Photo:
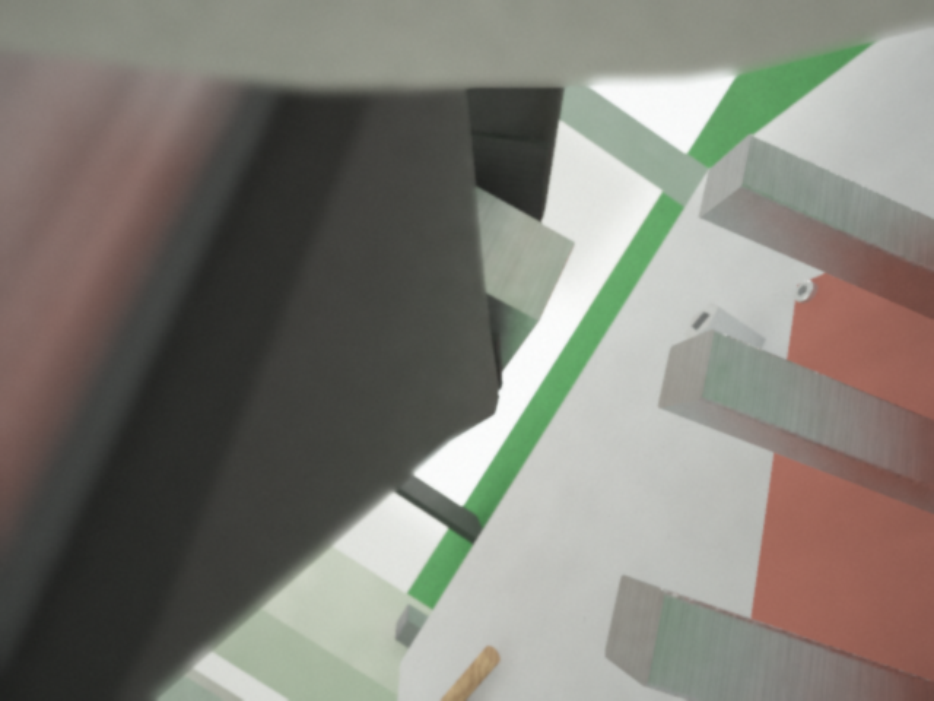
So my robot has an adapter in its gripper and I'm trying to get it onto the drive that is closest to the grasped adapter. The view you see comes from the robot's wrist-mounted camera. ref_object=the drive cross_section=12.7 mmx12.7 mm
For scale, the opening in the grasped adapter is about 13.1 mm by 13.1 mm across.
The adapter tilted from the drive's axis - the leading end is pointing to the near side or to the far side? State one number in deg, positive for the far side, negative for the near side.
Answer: -3

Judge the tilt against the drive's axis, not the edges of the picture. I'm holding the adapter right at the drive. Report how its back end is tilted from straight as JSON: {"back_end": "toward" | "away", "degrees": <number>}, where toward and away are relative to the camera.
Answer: {"back_end": "away", "degrees": 3}

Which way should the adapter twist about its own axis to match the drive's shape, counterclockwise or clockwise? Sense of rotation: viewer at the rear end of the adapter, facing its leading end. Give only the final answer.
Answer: Clockwise

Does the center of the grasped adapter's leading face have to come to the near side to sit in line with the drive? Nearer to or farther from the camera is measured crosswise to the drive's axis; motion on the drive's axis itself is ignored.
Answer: Yes

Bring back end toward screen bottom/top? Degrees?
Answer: Toward screen bottom, 7°

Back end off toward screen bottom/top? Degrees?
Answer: Toward screen top, 7°

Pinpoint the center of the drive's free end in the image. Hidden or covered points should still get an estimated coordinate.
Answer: (684, 370)

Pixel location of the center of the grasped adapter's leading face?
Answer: (530, 309)

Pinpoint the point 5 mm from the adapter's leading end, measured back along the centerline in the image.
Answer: (506, 296)

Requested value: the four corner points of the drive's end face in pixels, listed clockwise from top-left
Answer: (670, 346), (714, 327), (701, 398), (656, 408)

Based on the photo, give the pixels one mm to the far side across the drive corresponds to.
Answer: 3.0

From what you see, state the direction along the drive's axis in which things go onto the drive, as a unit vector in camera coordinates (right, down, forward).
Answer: [0.93, 0.35, 0.10]

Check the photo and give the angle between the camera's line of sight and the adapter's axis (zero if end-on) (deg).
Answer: 82

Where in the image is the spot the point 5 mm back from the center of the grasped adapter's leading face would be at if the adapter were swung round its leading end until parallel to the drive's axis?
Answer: (505, 299)

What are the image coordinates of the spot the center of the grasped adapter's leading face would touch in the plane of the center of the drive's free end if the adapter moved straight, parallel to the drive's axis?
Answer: (666, 364)
